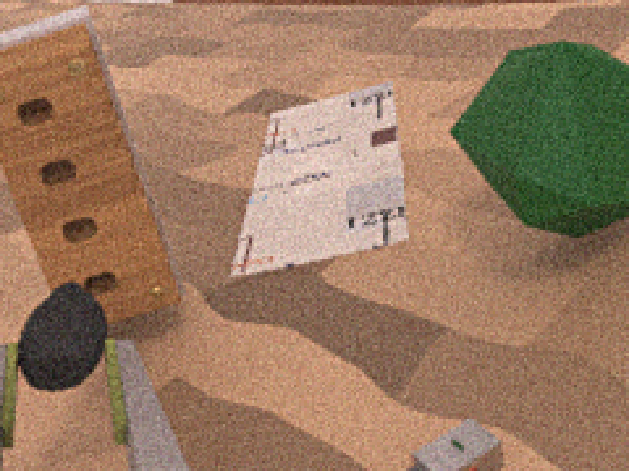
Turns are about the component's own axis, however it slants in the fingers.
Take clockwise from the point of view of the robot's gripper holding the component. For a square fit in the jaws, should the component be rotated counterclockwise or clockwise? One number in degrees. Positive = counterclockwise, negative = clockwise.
-18.8

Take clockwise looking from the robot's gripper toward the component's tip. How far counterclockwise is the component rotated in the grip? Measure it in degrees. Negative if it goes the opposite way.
+18.8

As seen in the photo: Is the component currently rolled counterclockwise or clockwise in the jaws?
counterclockwise

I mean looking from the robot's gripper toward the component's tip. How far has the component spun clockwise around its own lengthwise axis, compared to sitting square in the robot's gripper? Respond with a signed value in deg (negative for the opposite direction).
-18.8

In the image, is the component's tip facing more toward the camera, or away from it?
away
